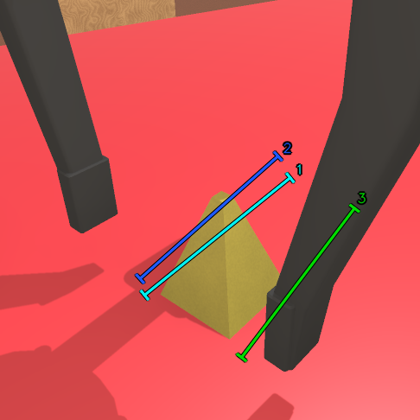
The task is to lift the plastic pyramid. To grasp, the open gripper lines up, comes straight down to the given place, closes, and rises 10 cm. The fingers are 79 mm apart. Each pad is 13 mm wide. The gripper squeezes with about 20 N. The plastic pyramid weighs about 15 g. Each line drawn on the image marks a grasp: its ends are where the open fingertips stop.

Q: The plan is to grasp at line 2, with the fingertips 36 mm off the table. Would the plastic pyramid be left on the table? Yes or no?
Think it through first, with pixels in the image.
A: Open fingertips: (140, 278) and (278, 156)
Way in: clear.
The fingers overlap it by 5 mm from their tips.
Width at the pads: 7 mm
Once gripped, the pads press on it about 20° from head-on.
Weight: about 15 g
Center of mass: (223, 265), 0 mm horizontally from the middle of where it's gripped
The pads can hold that.
Answer: No
